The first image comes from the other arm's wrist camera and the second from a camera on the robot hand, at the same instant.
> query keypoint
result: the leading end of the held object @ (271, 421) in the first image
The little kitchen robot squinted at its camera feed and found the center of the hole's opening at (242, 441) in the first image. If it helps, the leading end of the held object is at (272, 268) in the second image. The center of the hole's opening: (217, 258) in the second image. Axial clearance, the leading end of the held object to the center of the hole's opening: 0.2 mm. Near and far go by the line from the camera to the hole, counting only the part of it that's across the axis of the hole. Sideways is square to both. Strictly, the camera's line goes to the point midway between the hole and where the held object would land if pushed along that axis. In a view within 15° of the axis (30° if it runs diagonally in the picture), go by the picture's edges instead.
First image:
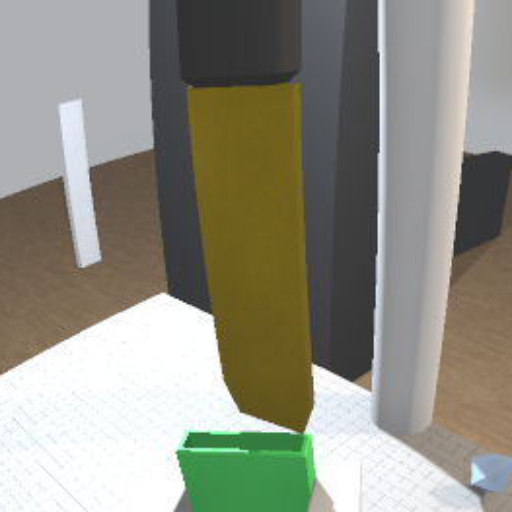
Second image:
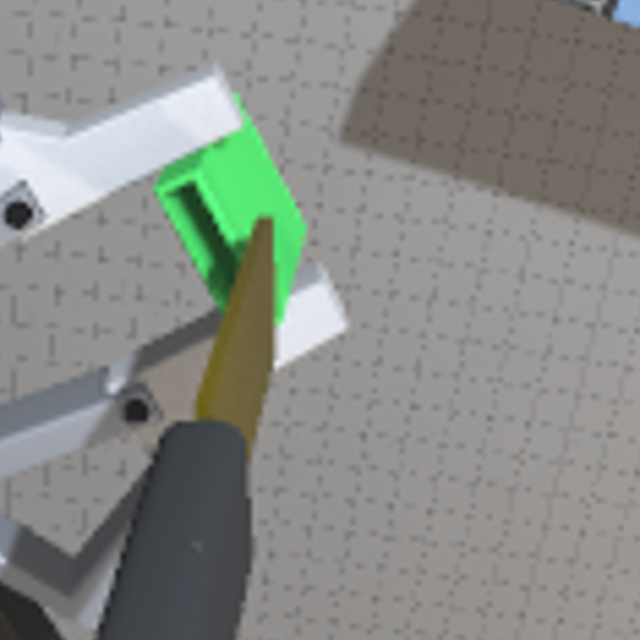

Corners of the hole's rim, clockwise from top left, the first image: (189, 432), (304, 436), (300, 451), (182, 447)
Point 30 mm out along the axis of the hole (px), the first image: (220, 313)
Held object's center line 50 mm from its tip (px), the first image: (246, 194)
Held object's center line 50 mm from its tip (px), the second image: (230, 415)
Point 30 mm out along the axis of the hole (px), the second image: (188, 338)
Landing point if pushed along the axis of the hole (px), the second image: (272, 267)
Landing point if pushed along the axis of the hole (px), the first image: (271, 422)
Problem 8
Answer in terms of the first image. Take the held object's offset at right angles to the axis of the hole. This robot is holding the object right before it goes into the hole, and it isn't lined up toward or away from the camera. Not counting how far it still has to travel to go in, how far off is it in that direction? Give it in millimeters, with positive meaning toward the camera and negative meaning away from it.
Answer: -5 mm
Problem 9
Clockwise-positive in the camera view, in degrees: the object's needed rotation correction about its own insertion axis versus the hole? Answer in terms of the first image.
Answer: -24°
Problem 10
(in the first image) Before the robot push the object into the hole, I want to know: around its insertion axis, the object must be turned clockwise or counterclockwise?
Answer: Counterclockwise
